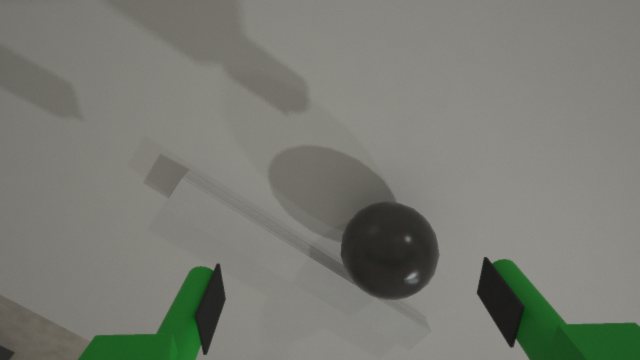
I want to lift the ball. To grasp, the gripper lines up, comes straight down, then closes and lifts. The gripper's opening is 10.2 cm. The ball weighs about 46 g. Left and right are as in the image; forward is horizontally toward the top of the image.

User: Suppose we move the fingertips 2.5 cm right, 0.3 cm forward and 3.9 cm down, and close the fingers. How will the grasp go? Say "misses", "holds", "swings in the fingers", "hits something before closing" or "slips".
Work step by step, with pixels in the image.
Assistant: Open fingertips: (293, 223) and (497, 218)
Their height above the table: 3.5 cm
Way in: clear.
The fingers overlap it by 1.3 cm from their tips.
They meet a corner or a slope.
That's too steep for friction to hold.
Answer: slips
